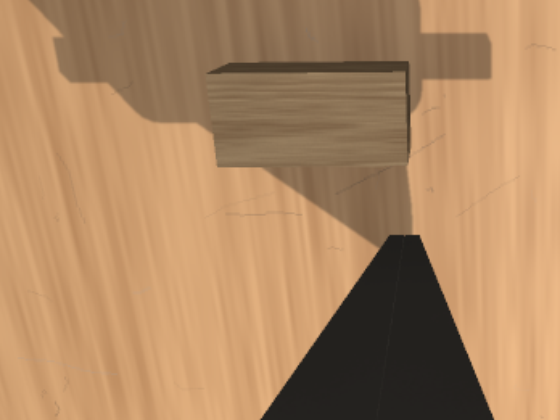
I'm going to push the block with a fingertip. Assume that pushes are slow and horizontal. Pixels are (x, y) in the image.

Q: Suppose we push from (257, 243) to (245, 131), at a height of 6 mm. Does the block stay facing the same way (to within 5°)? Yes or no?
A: No

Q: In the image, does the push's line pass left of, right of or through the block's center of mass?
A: Left of it

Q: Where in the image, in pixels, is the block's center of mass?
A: (316, 112)

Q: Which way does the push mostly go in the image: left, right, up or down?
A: up
